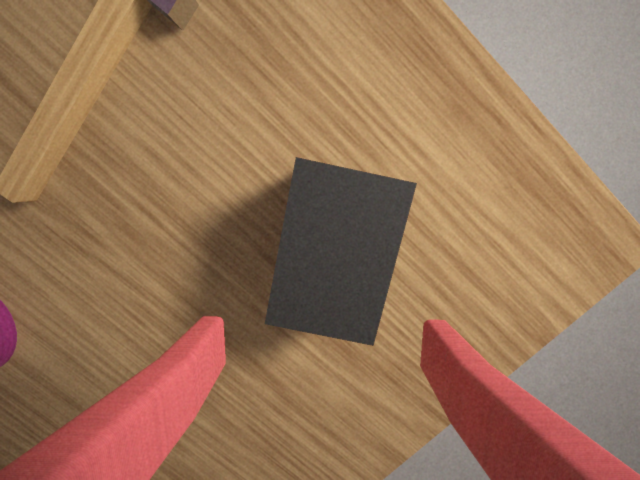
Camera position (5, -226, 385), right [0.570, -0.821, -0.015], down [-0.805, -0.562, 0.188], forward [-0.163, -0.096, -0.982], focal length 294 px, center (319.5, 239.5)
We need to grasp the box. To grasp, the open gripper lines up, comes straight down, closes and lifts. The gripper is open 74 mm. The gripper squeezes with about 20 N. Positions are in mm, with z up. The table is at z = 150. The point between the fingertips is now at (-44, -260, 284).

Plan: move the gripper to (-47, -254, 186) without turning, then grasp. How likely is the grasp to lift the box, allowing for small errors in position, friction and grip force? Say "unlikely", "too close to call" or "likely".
unlikely

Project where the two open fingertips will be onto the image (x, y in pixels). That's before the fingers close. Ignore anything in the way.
(261, 267) and (366, 268)
